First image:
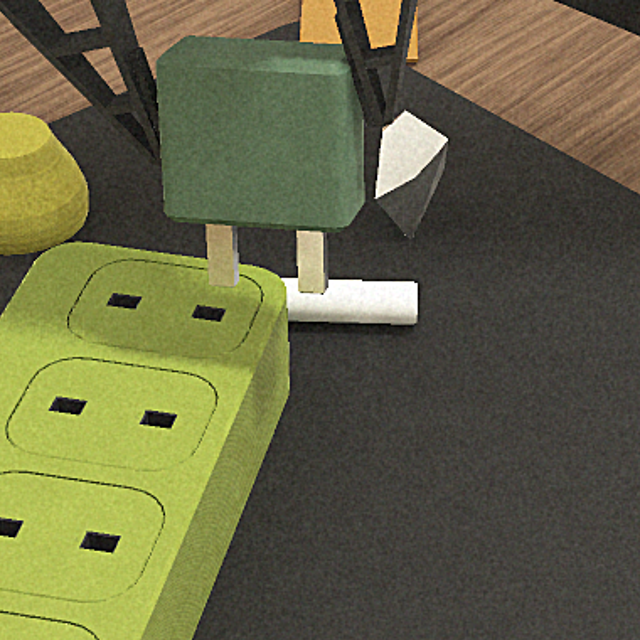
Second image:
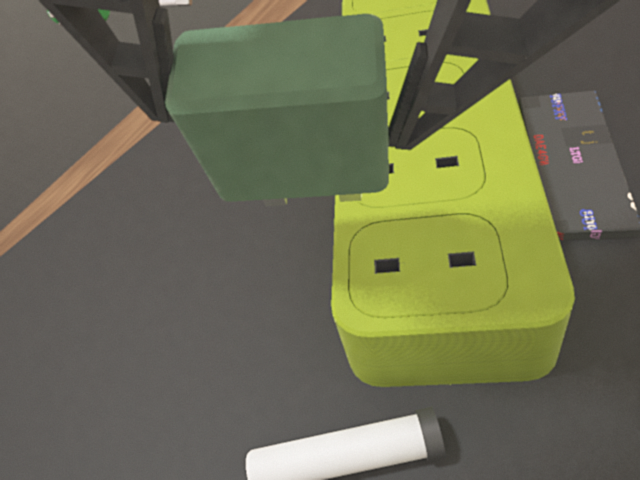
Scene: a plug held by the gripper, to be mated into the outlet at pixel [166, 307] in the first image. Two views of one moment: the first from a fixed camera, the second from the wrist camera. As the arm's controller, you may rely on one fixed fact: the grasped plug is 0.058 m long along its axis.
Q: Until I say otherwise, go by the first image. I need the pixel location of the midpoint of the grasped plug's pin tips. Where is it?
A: (268, 288)
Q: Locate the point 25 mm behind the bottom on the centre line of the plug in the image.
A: (265, 188)
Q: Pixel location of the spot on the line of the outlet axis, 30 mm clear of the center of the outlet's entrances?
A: (158, 208)
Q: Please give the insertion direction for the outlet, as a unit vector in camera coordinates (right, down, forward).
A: [-0.06, 0.77, 0.64]
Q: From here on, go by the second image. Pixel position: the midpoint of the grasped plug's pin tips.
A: (313, 198)
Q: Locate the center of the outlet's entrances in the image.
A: (423, 262)
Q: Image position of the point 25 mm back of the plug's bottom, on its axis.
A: (299, 150)
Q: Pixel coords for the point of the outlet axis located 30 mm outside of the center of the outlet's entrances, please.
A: (417, 192)
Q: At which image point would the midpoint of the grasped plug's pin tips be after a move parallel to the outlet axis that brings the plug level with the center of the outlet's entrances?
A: (326, 240)
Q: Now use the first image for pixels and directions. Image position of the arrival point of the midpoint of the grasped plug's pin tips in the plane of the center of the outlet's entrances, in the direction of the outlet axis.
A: (270, 352)
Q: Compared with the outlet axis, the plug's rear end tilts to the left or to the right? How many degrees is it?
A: 0°
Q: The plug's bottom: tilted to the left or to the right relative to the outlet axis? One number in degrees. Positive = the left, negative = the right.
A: 0
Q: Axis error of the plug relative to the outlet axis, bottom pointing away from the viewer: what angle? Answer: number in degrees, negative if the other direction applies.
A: -15
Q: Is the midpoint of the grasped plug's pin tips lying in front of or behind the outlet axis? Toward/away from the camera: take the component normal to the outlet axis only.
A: In front
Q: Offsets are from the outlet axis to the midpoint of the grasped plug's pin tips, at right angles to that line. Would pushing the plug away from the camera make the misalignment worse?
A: No
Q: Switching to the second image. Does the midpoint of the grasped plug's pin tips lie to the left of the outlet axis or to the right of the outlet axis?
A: Left
